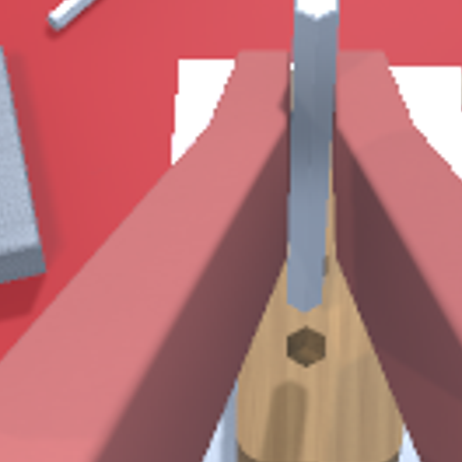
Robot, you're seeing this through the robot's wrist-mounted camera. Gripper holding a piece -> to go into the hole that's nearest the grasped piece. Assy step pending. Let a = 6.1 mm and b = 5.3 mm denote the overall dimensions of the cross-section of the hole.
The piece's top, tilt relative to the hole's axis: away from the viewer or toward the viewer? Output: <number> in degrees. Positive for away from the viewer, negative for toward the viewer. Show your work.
If it were straight, the piece would be seen about 28° from end-on
It's seen about 29° from end-on
Its top leans 29 - 28 = 1° away from the viewer, so its tip points toward the viewer
Answer: 1

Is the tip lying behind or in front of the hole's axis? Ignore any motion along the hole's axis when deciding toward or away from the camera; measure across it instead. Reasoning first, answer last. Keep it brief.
Tip at (304, 296), hole at (306, 346)
Gap along the axis ≈ 9.3 mm
Pushed straight in, it lands at (302, 329)
Its miss has a component of 17.2 px away from the viewer
Scale that way ≈ 6.85 px/mm
Offset = 17.2 / 6.85 = 2.5 mm
Answer: behind

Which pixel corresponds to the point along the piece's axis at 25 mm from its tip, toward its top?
(308, 191)

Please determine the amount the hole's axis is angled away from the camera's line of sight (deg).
26

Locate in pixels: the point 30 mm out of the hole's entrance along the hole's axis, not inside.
(314, 231)

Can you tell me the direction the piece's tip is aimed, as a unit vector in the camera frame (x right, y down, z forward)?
[-0.02, 0.65, 0.76]

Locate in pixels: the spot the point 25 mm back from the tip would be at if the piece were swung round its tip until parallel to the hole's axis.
(311, 193)
